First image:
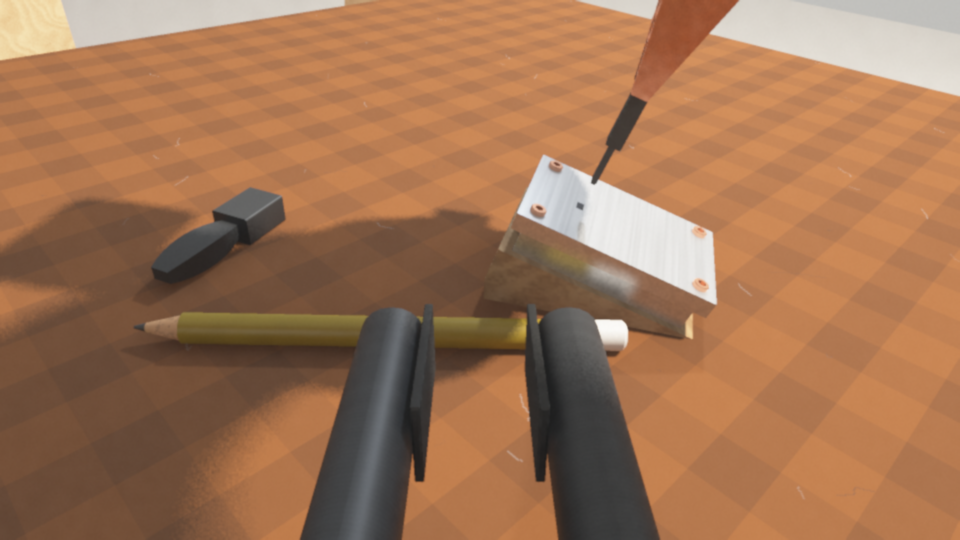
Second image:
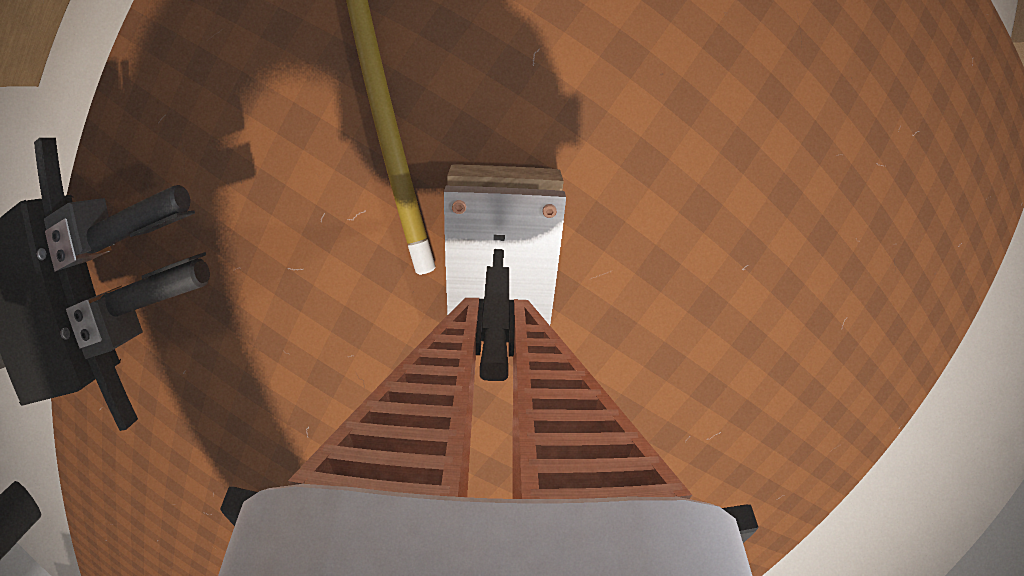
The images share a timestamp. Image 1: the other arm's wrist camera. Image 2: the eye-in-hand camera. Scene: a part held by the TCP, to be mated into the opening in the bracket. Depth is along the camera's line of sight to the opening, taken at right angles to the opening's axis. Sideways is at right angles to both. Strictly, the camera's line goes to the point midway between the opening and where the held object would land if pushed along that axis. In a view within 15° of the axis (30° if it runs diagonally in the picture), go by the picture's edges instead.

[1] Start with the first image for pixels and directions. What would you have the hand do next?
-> It's lined up and straight, so push it straight in.

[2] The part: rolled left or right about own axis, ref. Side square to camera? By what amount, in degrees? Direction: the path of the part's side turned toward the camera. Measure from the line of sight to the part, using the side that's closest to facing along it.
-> Unclear from this view: probably between 16° left and 25° right. A closer look or another angle would help.

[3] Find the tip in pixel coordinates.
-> [592, 182]

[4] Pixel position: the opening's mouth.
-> [580, 206]

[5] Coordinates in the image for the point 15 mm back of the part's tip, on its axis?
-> [614, 142]

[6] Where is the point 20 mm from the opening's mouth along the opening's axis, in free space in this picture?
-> [608, 154]

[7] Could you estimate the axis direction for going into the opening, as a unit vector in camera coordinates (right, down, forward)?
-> [-0.33, 0.73, 0.60]

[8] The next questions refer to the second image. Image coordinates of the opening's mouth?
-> [499, 237]

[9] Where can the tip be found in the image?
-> [498, 250]

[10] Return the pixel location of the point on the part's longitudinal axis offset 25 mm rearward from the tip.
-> [497, 291]

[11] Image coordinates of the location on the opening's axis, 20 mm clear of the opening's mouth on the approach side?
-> [498, 266]

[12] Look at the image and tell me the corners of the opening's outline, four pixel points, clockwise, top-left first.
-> [493, 234], [504, 235], [504, 240], [493, 240]

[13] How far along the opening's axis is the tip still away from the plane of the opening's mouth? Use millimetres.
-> 9.4 mm

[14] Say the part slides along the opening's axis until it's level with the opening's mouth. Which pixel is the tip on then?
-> [499, 237]

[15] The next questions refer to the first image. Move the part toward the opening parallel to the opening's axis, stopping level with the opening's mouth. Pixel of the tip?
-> [580, 206]

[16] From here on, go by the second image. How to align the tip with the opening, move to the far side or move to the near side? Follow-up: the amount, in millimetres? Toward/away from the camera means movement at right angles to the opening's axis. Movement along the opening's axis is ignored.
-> 0.0 mm
